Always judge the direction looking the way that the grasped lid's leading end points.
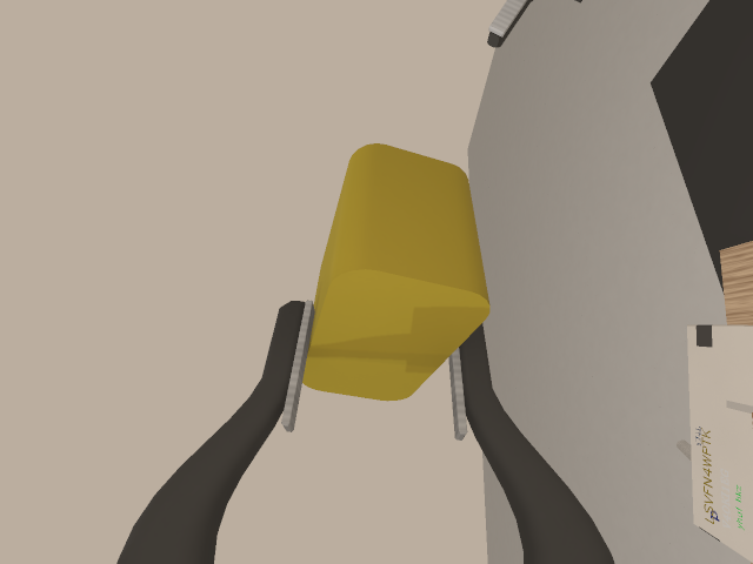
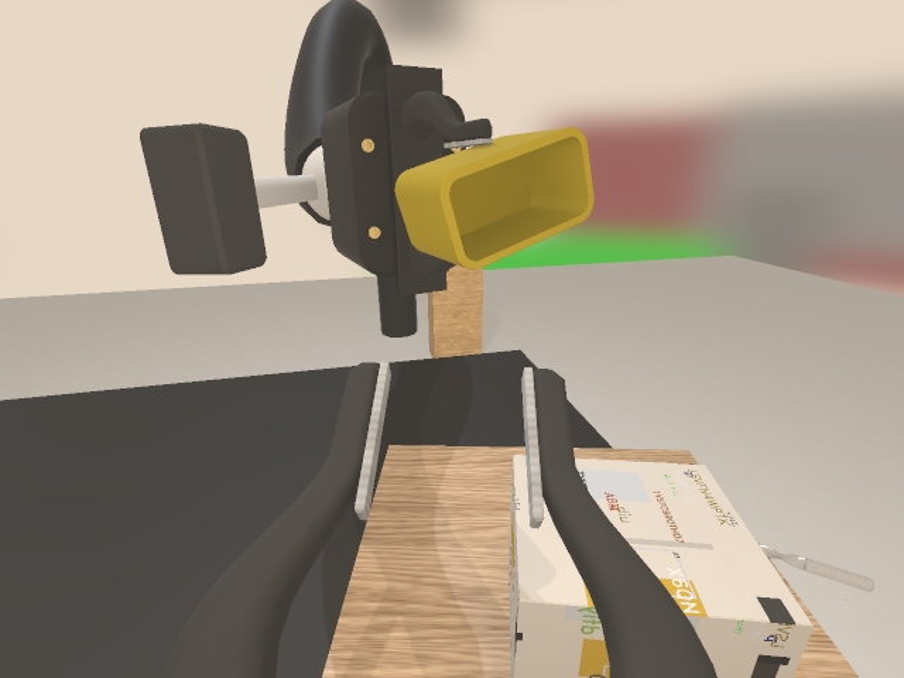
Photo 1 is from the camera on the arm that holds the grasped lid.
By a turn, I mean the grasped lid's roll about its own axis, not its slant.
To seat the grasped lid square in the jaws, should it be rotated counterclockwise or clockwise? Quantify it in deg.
16° counterclockwise
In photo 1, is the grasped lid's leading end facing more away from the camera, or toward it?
Away
